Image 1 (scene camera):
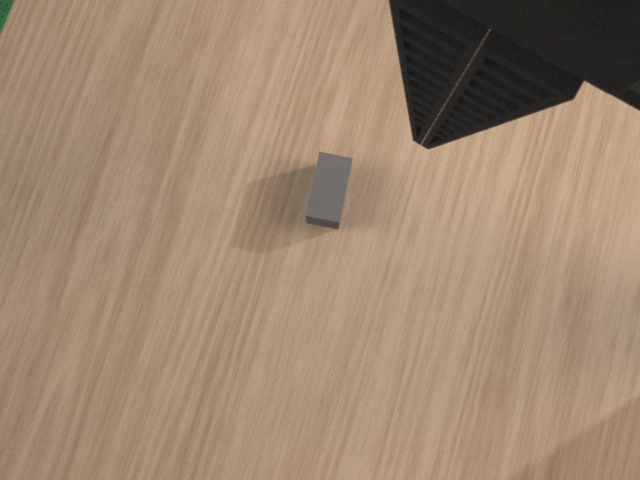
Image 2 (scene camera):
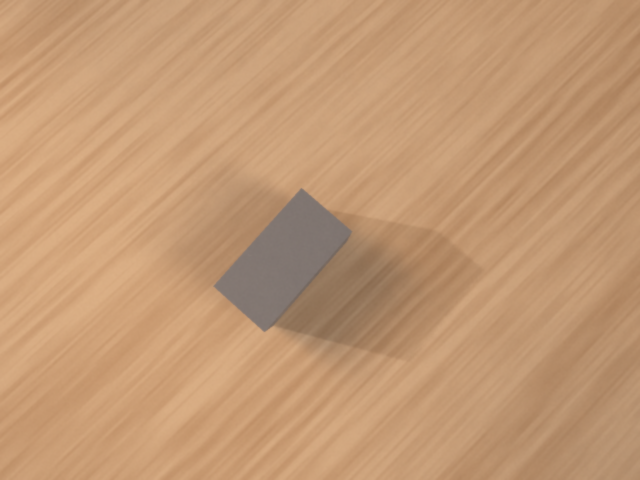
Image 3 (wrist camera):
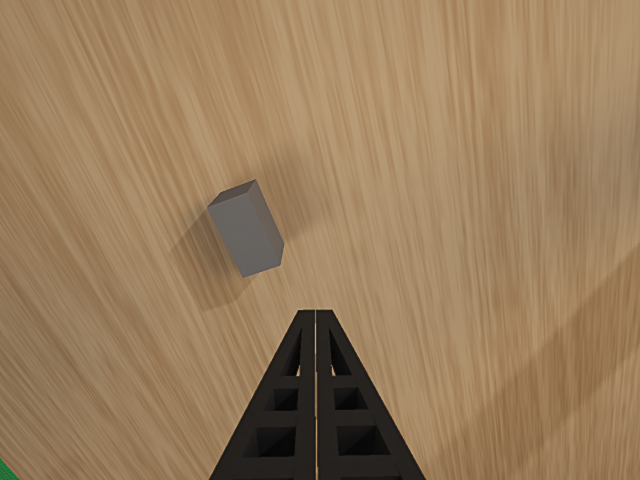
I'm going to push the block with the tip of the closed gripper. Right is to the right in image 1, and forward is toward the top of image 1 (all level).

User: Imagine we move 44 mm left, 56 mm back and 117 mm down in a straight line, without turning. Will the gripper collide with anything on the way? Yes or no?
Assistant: No
